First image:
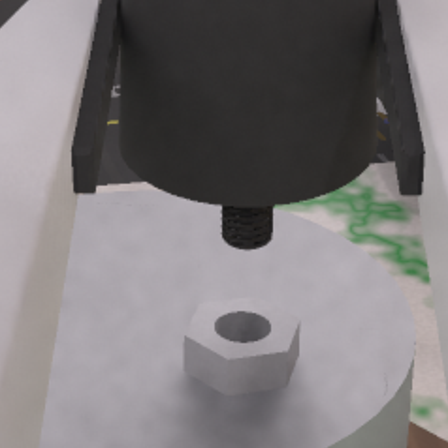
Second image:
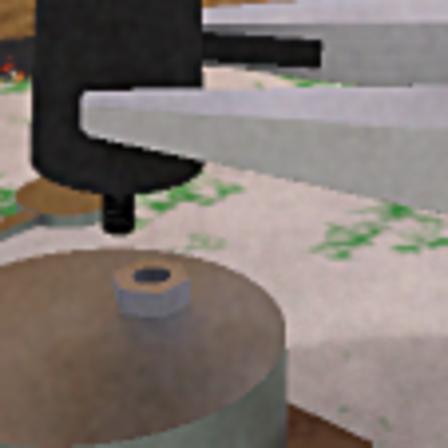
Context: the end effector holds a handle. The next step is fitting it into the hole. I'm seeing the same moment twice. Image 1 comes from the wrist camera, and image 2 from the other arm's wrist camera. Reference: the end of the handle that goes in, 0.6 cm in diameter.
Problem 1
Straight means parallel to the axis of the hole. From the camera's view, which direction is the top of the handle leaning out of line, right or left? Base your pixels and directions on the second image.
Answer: Right
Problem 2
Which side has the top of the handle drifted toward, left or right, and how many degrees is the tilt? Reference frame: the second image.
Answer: Right, 4°
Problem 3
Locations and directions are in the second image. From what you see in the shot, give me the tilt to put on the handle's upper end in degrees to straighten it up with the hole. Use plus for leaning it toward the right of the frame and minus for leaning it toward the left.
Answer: -4°
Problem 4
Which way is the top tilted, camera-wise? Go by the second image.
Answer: Toward the camera.
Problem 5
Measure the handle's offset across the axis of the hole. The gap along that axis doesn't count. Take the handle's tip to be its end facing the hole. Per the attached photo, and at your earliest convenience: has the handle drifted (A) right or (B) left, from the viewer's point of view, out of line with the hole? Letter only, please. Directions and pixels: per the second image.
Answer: B
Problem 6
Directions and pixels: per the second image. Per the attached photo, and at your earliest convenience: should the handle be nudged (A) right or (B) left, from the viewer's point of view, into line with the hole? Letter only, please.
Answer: A
